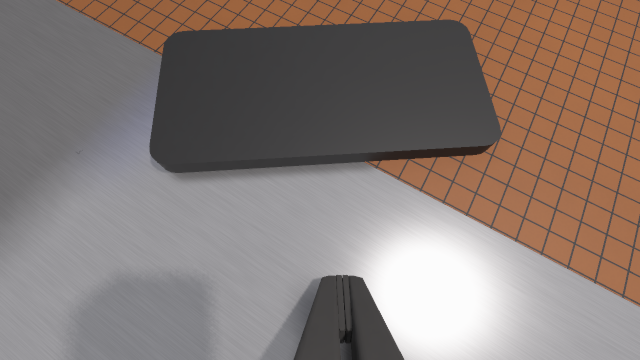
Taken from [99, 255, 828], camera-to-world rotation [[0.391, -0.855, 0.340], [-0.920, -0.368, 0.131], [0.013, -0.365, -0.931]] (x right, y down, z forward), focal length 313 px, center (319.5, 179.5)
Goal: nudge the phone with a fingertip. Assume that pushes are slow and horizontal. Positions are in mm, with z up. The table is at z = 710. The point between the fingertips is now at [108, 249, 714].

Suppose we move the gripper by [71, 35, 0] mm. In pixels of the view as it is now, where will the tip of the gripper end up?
[326, 91]

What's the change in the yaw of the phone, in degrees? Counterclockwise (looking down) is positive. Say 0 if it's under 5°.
0
